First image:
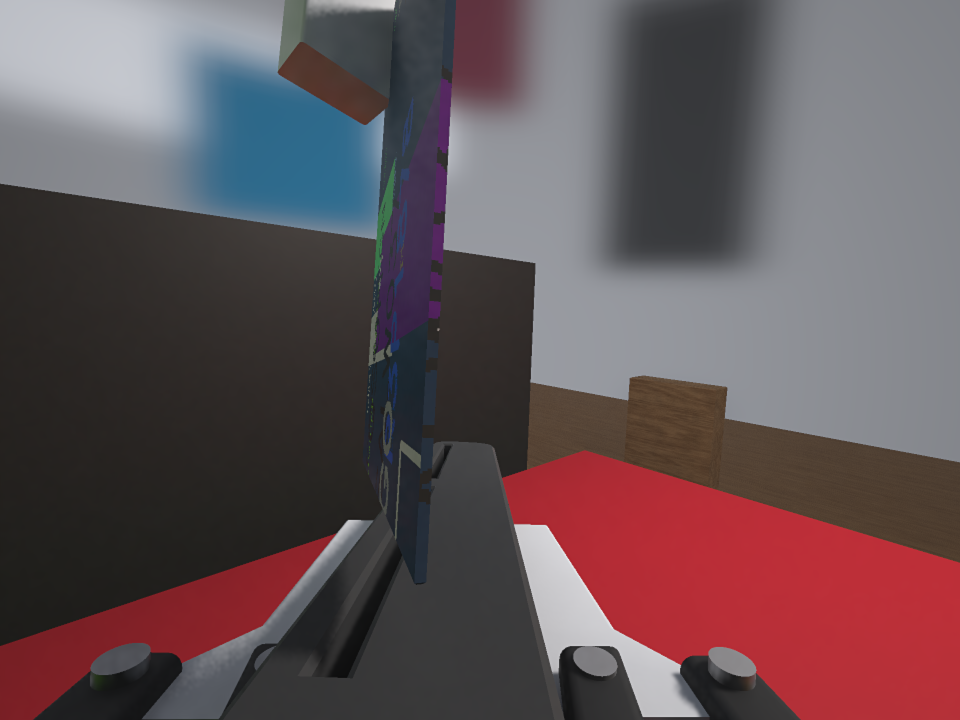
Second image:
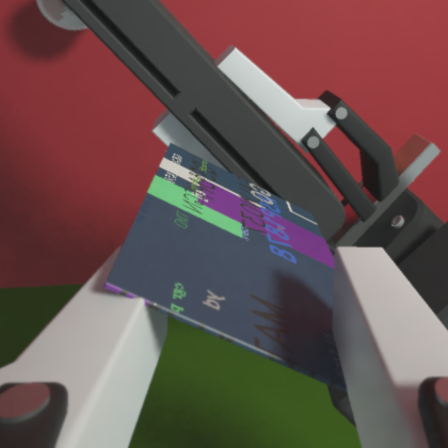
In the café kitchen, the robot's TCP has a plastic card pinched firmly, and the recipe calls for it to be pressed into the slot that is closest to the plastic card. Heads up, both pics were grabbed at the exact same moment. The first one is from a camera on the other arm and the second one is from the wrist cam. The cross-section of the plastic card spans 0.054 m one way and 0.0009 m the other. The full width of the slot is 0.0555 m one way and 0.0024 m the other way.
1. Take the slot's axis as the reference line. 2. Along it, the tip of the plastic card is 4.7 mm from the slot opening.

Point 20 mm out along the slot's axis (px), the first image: (410, 381)
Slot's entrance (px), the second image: (248, 170)
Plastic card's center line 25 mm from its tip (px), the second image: (246, 208)
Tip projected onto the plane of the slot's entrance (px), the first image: (377, 533)

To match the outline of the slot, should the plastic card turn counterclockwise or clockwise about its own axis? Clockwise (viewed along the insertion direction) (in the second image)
Clockwise

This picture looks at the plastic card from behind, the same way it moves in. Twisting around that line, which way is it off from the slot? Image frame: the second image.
Counterclockwise.

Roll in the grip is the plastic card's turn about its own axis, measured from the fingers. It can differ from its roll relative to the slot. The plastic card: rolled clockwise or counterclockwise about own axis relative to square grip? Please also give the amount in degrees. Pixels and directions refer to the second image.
27 deg clockwise
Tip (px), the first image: (380, 496)
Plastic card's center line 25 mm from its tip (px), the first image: (391, 309)

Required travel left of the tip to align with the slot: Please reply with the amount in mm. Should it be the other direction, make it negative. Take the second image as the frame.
-3

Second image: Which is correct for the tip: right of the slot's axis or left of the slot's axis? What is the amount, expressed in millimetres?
3 mm left
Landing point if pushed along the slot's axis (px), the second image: (241, 176)

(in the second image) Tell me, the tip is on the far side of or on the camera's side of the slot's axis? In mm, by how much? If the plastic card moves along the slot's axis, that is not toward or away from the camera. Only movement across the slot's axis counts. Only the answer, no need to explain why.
2 mm to the far side

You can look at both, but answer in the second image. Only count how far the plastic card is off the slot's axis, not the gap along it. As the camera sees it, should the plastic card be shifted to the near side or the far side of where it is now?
the near side
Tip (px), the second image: (242, 180)
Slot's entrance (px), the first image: (400, 534)

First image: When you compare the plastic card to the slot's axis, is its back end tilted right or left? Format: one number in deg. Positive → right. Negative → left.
0
